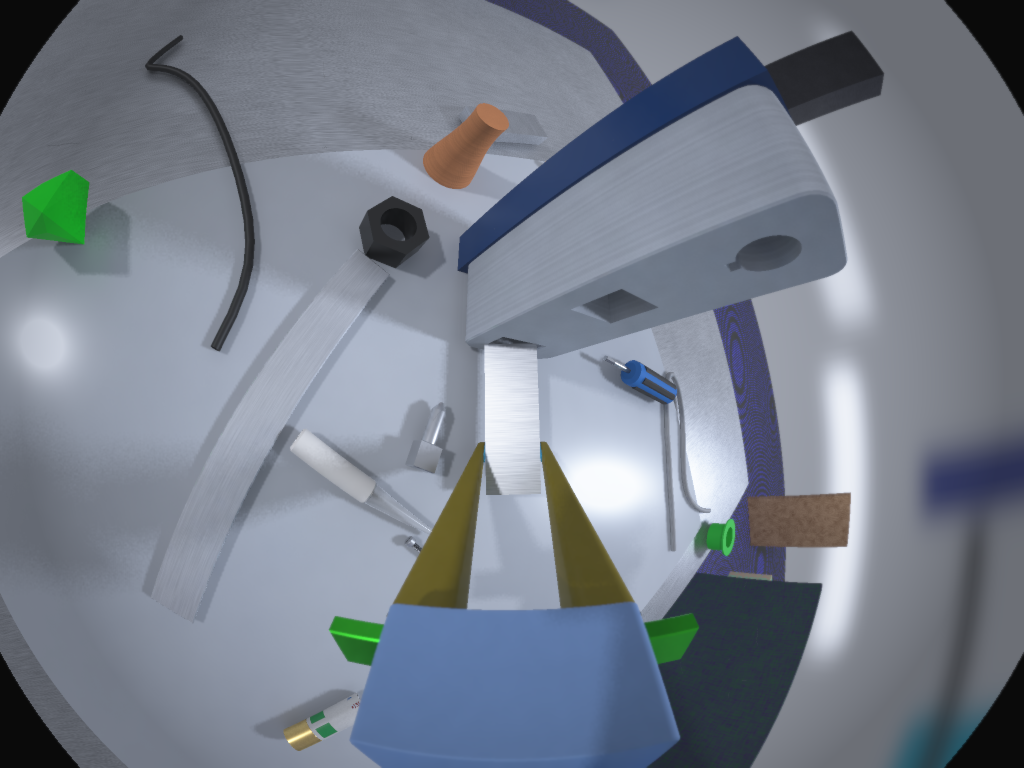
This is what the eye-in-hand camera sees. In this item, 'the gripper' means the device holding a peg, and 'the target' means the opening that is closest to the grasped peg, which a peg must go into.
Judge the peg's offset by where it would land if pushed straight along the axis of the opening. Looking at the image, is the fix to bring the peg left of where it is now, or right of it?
The fix is to bring it right.
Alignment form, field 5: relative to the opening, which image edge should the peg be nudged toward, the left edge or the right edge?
Right edge
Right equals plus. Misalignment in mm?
-4.0 mm
